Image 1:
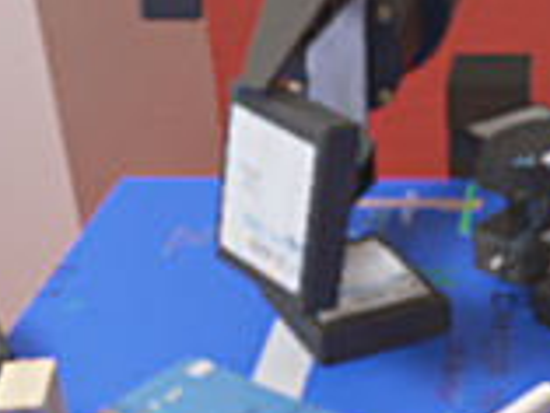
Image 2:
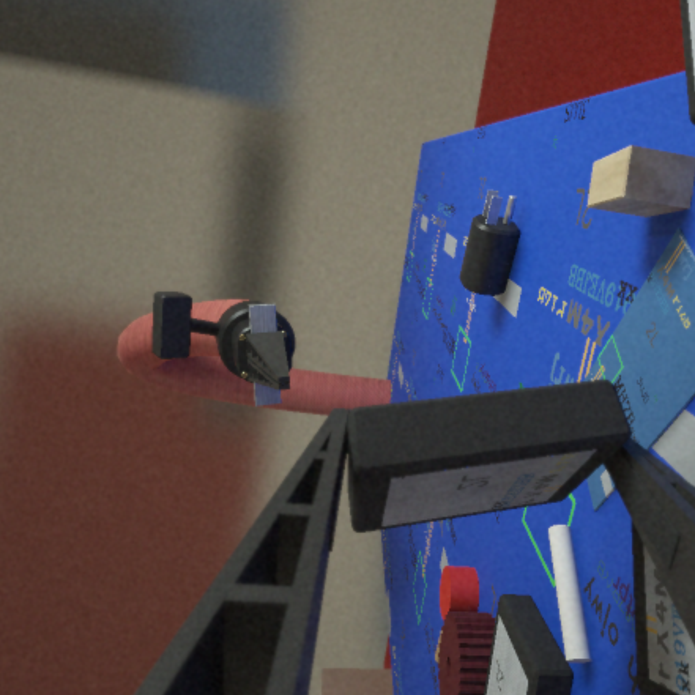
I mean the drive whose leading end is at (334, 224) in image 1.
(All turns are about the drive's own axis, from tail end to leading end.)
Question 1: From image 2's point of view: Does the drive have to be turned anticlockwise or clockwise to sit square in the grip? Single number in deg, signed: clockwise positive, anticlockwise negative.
+12
